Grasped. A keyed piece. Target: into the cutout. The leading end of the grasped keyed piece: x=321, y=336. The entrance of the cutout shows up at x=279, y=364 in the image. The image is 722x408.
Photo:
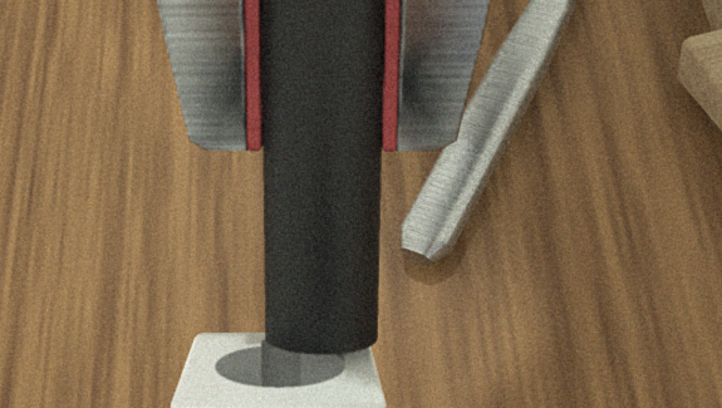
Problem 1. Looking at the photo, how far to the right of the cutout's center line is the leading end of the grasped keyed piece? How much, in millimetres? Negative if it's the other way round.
5.0
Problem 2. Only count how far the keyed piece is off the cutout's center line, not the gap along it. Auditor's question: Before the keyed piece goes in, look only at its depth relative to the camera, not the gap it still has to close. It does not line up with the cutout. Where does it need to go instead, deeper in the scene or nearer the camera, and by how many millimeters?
Nearer the camera, 7.1 mm
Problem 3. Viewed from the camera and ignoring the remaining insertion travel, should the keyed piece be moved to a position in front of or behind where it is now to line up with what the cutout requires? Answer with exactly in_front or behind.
in_front
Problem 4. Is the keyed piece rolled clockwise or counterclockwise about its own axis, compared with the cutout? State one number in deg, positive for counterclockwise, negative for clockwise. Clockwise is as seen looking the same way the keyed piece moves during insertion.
-3
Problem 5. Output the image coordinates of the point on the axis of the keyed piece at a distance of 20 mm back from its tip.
x=322, y=175
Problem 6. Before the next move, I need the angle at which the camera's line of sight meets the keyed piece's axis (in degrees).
73
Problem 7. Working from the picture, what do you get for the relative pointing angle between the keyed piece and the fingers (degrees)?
2
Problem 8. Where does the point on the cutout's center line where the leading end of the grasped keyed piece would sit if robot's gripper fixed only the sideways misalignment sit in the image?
x=279, y=355
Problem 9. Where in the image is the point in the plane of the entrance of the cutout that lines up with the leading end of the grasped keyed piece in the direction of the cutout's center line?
x=321, y=346
